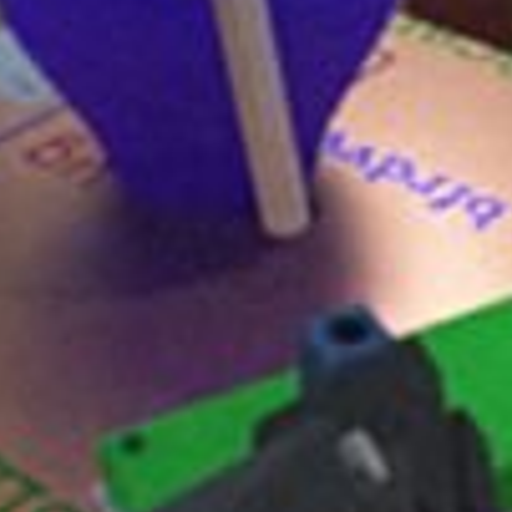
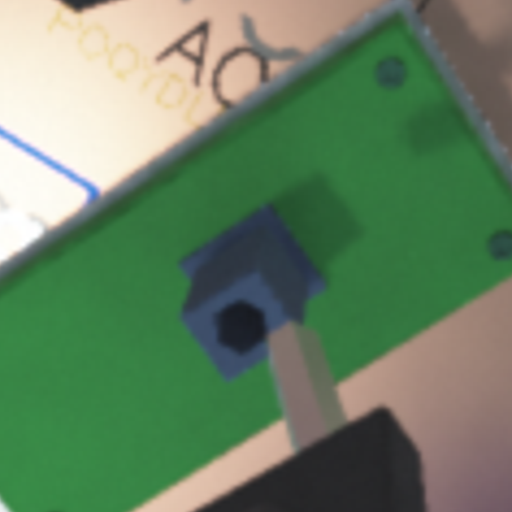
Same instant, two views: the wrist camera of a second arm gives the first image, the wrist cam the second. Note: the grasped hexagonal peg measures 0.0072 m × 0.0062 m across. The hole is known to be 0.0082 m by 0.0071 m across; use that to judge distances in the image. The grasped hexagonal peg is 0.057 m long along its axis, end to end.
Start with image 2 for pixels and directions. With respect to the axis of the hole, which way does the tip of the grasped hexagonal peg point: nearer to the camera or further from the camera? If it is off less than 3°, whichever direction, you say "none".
none
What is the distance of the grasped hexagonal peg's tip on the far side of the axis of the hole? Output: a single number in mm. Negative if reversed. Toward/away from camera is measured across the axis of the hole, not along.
-8
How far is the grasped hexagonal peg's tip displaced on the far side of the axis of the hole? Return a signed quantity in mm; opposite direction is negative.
-8
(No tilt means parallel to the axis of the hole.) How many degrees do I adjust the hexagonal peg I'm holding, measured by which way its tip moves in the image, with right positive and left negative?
10°
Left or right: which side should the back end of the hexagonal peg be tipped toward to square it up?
Left
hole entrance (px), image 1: [347, 330]
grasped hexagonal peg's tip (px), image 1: [287, 224]
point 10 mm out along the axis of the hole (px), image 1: [347, 284]
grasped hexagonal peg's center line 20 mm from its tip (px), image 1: [262, 107]
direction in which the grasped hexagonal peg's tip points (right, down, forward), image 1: [0.13, 0.79, 0.59]
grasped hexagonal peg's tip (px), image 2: [292, 347]
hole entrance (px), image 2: [240, 327]
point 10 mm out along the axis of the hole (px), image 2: [235, 350]
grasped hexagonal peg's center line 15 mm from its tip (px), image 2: [307, 396]
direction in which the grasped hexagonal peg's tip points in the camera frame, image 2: [-0.16, -0.43, 0.89]
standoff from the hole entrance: 26 mm
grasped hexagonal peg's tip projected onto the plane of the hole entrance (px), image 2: [301, 286]
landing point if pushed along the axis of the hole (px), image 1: [292, 350]
